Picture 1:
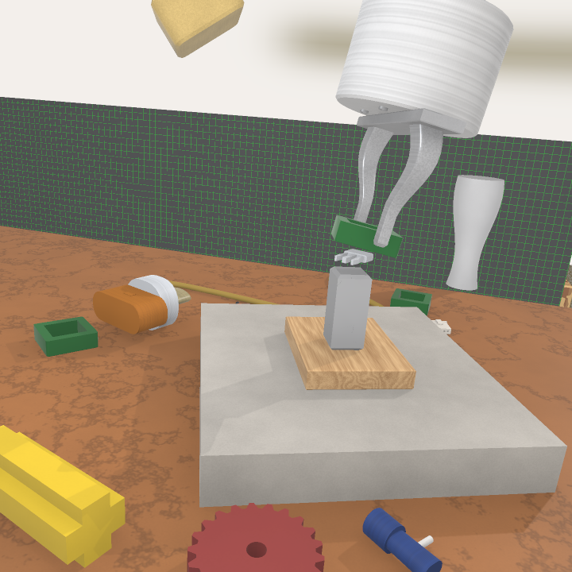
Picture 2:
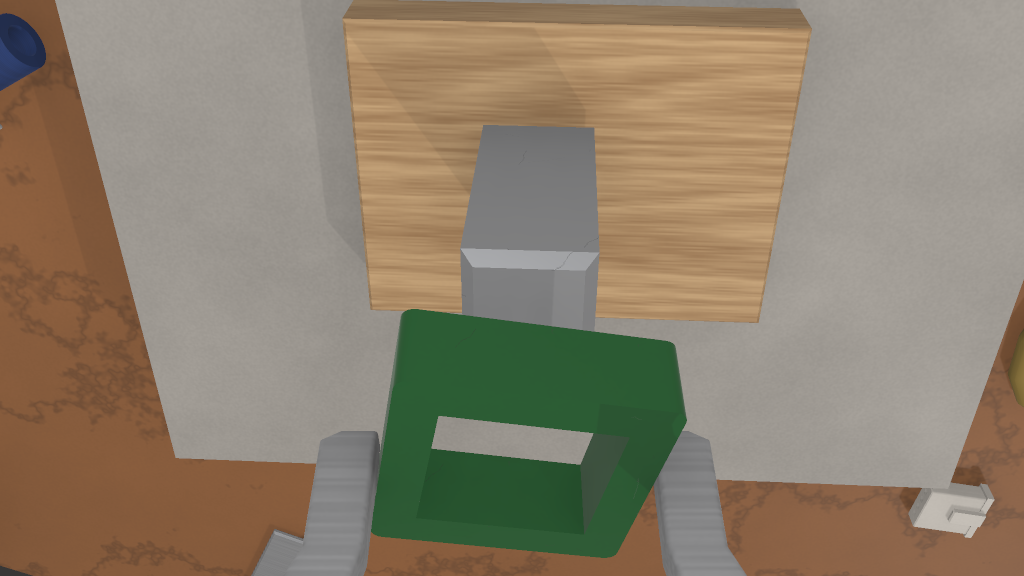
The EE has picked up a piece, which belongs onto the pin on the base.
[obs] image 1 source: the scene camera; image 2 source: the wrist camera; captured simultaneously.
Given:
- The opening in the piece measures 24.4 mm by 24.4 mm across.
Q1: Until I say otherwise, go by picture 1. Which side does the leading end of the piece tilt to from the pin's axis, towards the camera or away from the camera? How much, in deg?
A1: towards, 6°
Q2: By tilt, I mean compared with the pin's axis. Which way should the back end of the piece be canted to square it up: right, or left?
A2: It should be canted left.
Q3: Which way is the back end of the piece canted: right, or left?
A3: It's canted right.
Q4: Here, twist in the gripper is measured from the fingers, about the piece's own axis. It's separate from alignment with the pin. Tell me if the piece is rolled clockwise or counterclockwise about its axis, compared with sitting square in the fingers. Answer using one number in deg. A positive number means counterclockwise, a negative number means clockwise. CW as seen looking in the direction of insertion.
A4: -11
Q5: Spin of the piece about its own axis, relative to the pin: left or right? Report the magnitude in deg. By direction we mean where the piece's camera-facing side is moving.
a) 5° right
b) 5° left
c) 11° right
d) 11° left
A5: d
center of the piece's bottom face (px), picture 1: (362, 245)
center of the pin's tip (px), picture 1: (350, 270)
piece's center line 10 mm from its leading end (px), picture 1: (367, 229)
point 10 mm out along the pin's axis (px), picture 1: (352, 254)
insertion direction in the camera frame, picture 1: [-0.07, 0.95, 0.30]
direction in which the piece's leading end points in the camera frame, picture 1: [-0.27, 0.94, 0.21]
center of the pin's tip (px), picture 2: (528, 314)
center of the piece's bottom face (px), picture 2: (517, 408)
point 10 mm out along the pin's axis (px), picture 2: (525, 354)
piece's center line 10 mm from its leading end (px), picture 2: (517, 467)
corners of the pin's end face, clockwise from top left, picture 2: (472, 267), (585, 270), (580, 360), (474, 356)
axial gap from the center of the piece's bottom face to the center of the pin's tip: 16 mm
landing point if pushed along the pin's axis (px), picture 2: (522, 340)
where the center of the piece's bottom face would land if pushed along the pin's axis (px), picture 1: (359, 271)
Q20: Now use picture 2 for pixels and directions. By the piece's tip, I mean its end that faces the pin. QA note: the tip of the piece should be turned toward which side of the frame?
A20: Right
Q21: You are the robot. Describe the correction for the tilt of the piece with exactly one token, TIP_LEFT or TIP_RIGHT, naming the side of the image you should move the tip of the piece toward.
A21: TIP_RIGHT
